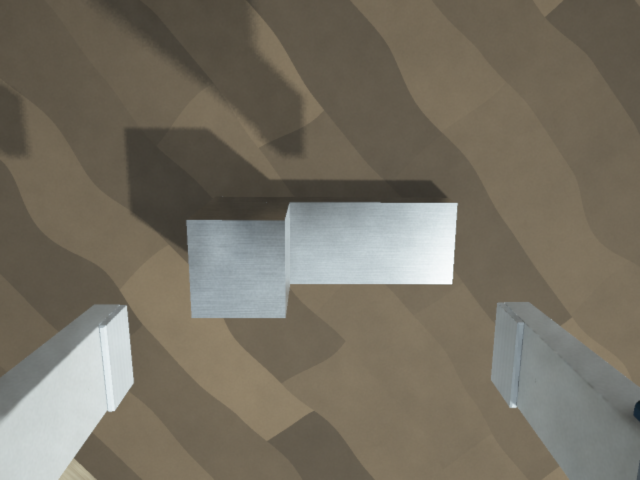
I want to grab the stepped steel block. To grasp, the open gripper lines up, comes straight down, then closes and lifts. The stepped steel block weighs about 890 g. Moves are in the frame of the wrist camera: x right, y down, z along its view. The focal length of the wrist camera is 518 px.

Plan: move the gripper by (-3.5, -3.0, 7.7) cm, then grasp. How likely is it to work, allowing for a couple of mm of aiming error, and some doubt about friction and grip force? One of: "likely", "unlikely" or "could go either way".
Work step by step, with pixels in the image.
Open fingertips: (114, 236) and (352, 235)
Their height above the table: 2.2 cm
Way in: clear.
The fingers overlap it by 3.5 cm from their tips.
Width at the pads: 3.4 cm
Once gripped, the pads press on it head-on.
Weight: about 890 g
Center of mass: (294, 246), 2.0 cm horizontally from the middle of where it's gripped
The pads can hold that.
Answer: likely

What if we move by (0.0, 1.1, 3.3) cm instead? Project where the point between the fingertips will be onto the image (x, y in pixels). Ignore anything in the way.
(314, 355)

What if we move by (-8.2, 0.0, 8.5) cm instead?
(130, 304)
